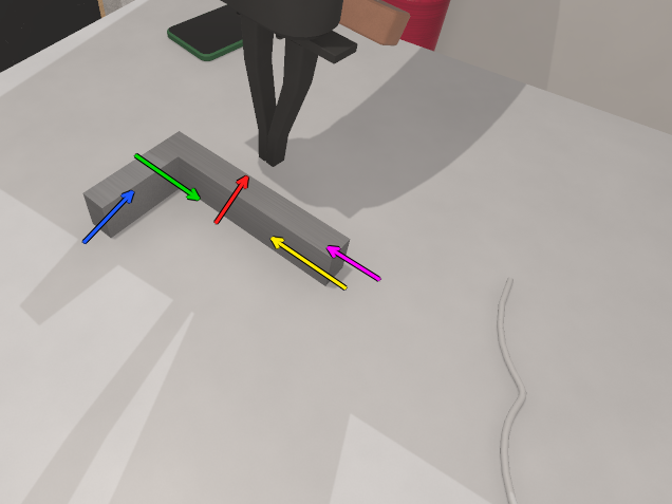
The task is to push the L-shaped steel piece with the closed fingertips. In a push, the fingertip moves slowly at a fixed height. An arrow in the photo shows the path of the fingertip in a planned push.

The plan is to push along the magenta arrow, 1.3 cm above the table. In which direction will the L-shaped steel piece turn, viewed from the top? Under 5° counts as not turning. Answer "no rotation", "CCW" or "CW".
no rotation
